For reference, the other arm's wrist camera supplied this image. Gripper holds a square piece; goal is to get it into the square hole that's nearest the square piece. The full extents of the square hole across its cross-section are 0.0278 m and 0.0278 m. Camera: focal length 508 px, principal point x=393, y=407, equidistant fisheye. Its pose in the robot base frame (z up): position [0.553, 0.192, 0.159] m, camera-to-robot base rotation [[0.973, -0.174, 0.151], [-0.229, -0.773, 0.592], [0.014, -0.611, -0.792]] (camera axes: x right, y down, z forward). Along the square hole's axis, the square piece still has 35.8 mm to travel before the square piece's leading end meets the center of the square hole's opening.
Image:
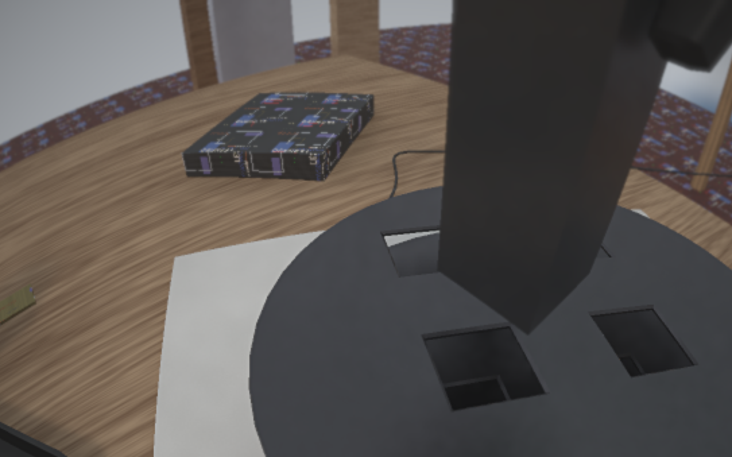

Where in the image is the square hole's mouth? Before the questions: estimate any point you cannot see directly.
x=484, y=362

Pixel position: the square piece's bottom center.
x=515, y=271

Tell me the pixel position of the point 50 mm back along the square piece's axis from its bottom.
x=559, y=77

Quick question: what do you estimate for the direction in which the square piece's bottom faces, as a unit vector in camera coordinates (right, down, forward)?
[0.02, 0.45, 0.89]

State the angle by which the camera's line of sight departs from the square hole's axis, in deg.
44°

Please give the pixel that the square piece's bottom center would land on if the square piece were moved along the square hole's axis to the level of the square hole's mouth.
x=492, y=372

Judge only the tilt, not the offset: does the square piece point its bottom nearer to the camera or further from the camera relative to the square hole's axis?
Further

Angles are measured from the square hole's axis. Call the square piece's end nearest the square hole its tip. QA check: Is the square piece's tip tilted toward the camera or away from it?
The tip is tilted 11° away from the camera.

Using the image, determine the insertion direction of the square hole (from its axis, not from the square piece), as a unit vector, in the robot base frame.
[0.00, 0.00, -1.00]

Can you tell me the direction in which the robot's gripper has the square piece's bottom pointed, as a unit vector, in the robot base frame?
[0.08, 0.17, -0.98]

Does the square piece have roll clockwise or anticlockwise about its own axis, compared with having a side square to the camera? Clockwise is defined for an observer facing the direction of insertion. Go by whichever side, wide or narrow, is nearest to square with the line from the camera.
Clockwise

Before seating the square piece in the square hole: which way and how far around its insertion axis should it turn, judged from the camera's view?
clockwise 32°

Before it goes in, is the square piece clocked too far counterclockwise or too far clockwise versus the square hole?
counterclockwise

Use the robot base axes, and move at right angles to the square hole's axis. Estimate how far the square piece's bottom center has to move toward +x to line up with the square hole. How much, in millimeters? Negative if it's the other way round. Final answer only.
-1

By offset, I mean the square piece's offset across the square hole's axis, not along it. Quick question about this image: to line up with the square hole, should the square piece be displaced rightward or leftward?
It should be displaced leftward.

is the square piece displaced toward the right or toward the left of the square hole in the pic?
toward the right

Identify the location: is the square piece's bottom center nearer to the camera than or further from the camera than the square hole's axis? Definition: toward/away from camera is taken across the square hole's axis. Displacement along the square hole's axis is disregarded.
Nearer

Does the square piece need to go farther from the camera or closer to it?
Farther from the camera, by 3 mm.

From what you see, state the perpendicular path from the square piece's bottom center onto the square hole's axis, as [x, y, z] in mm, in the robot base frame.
[-1.0, 4.1, 0.0]

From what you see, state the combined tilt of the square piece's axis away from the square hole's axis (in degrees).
11°

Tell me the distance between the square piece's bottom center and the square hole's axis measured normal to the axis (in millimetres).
4 mm
